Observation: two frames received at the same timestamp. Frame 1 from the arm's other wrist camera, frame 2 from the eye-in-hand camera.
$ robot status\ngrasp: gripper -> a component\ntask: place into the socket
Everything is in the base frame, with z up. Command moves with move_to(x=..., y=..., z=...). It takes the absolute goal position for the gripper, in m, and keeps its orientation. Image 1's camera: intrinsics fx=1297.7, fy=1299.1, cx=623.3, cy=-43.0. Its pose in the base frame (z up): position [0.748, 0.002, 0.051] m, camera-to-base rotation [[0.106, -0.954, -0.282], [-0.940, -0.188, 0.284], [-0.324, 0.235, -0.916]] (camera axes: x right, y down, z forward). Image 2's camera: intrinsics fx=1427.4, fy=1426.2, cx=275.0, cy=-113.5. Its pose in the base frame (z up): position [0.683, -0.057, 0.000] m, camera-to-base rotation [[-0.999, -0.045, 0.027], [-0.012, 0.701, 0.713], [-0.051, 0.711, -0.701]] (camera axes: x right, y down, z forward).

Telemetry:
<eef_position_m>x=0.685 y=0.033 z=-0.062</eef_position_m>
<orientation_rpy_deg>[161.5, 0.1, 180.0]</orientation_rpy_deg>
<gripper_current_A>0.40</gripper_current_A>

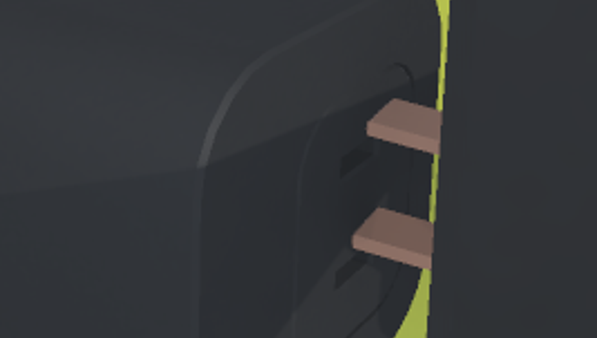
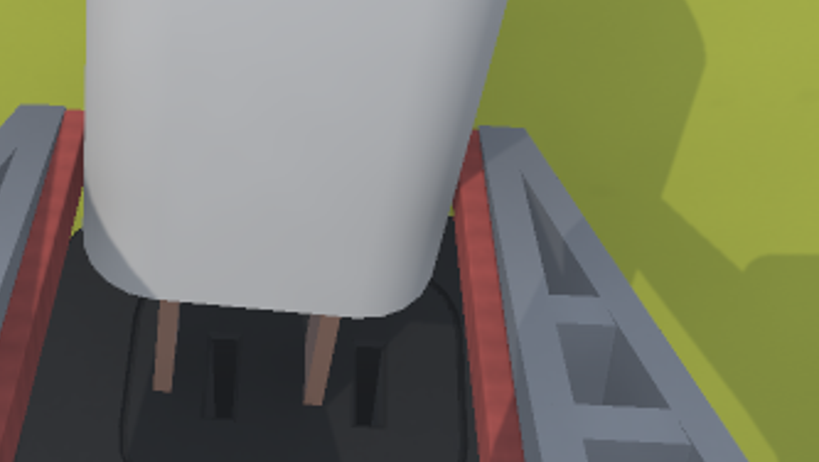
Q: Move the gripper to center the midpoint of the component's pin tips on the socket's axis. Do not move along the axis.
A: move_to(x=0.680, y=0.033, z=-0.062)
